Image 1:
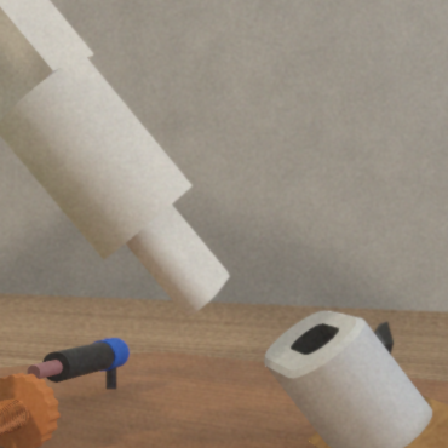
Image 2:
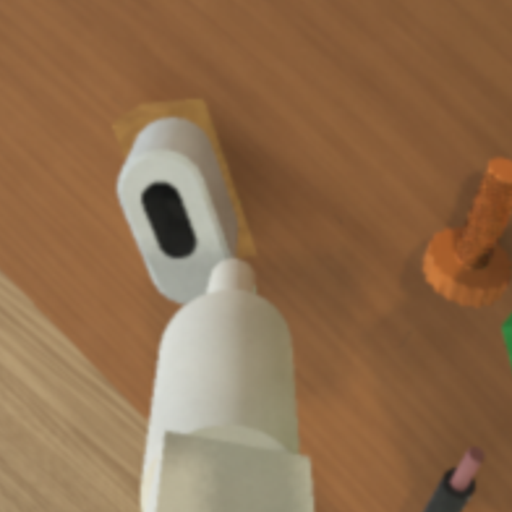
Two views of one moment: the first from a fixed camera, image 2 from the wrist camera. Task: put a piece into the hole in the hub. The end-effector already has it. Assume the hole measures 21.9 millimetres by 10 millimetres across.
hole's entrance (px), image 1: (314, 338)
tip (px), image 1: (208, 295)
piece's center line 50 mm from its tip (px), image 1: (78, 138)
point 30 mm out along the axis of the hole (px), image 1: (237, 239)
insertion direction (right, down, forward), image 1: [0.62, 0.78, 0.11]
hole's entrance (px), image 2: (169, 220)
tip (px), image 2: (227, 297)
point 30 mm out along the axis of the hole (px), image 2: (153, 278)
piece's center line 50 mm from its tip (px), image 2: (222, 443)
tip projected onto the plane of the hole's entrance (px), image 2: (232, 254)
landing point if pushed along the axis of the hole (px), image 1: (261, 363)
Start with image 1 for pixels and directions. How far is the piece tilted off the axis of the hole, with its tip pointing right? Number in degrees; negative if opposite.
2
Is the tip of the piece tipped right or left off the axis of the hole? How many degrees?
right, 2°
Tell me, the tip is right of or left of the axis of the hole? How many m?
left, 0.0137 m
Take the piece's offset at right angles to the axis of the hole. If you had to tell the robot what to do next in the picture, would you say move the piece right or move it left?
I'd say move it right.
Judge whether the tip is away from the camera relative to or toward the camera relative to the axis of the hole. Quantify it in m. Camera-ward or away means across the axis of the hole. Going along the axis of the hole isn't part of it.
away, 0.0117 m
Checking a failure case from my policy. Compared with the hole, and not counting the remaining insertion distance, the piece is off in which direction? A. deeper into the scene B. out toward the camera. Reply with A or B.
A
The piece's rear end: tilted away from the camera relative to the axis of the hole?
yes
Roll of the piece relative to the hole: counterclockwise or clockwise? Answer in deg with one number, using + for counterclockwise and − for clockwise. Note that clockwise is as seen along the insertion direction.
-31
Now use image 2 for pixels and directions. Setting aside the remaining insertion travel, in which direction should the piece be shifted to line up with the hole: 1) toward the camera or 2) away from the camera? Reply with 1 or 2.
1
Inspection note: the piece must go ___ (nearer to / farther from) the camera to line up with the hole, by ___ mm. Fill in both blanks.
Nearer to, 6.1 mm
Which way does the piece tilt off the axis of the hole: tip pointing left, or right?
left
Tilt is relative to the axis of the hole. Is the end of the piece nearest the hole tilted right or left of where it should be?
left
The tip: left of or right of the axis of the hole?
right
